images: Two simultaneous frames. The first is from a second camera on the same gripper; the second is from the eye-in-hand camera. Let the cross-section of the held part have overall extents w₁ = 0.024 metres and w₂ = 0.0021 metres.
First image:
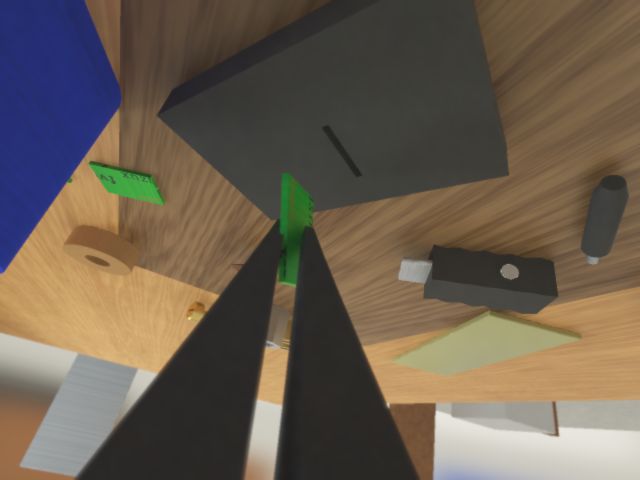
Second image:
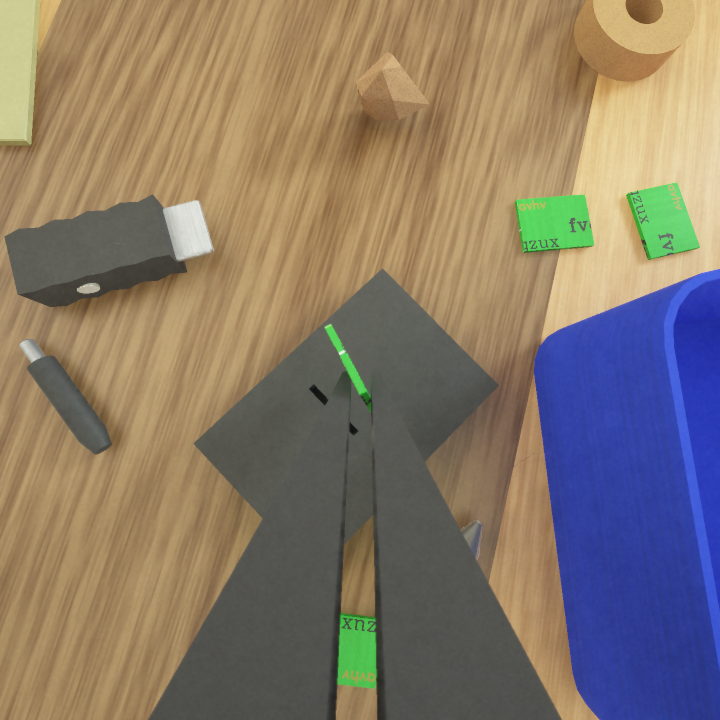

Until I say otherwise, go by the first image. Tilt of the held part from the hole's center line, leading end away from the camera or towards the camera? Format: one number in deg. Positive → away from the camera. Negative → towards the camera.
-16

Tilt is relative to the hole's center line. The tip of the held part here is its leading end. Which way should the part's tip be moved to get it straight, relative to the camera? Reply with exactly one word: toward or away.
away

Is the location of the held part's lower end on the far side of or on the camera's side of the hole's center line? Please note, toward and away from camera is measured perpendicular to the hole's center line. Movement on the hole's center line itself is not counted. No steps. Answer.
Far side

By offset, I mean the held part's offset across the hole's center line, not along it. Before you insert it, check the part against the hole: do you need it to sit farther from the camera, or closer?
Closer

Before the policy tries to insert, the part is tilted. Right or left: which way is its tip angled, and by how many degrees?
Left, 13 degrees

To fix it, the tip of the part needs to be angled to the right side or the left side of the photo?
It needs to be angled to the right side.

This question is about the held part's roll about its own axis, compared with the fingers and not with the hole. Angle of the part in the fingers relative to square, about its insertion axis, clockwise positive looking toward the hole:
-27°

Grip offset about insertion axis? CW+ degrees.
-27°

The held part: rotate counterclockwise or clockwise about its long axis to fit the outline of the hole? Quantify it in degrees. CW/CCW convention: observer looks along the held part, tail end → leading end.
17° counterclockwise

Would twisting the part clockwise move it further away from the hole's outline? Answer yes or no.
Yes
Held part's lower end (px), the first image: (299, 187)
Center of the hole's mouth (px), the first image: (343, 153)
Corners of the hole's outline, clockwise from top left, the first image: (321, 127), (328, 124), (362, 175), (356, 177)
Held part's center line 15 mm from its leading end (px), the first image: (298, 232)
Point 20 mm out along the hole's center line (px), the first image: (332, 201)
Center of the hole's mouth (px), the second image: (333, 409)
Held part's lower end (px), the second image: (365, 393)
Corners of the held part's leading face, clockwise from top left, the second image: (347, 366), (353, 364), (383, 421), (377, 424)
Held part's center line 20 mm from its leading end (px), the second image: (353, 372)
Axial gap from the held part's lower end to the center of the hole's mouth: 0.014 m
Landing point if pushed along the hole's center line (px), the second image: (362, 395)
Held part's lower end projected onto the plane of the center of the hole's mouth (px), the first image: (308, 154)

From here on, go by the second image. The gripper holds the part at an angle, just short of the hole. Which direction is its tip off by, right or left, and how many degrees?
Right, 14 degrees

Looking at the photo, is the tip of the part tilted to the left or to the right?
To the right.
